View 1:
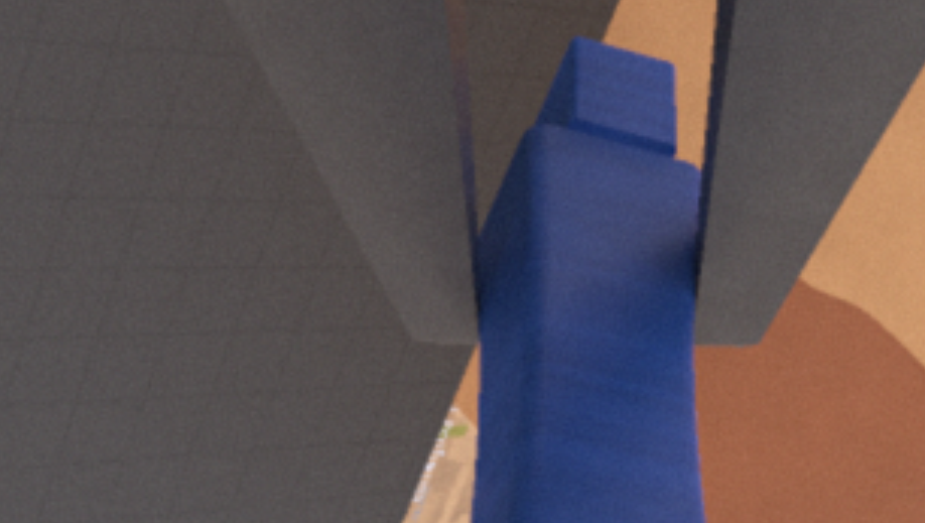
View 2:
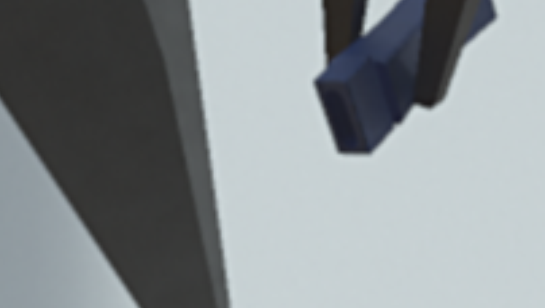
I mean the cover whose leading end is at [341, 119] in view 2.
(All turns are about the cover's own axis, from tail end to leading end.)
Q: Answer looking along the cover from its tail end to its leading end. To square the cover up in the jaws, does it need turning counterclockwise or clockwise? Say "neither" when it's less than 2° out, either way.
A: Counterclockwise
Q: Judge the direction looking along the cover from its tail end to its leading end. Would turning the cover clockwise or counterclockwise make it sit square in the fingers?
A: Counterclockwise
